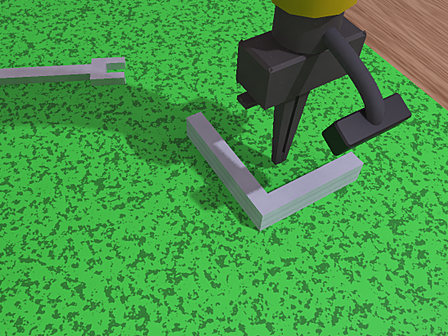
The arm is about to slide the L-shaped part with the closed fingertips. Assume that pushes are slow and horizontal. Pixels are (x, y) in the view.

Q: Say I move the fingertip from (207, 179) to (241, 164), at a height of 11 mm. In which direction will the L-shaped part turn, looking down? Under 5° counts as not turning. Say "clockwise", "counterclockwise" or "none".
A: clockwise
